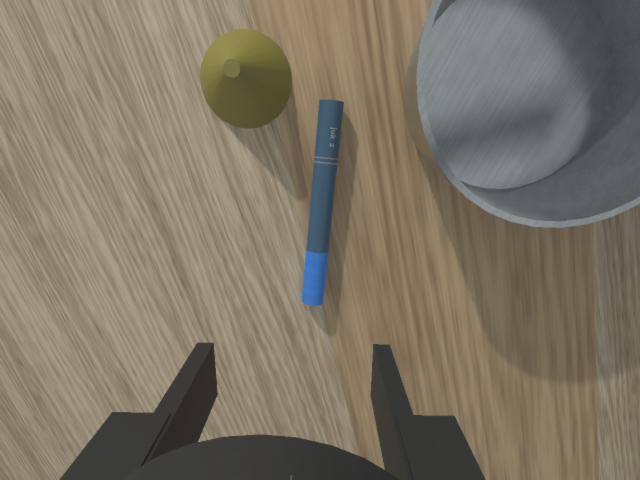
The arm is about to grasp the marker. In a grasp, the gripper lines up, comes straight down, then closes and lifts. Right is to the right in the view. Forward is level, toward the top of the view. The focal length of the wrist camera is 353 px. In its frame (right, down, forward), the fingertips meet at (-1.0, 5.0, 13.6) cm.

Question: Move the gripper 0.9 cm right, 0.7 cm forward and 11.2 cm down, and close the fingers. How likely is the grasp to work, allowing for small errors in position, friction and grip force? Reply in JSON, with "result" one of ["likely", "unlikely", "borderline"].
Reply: {"result": "unlikely"}
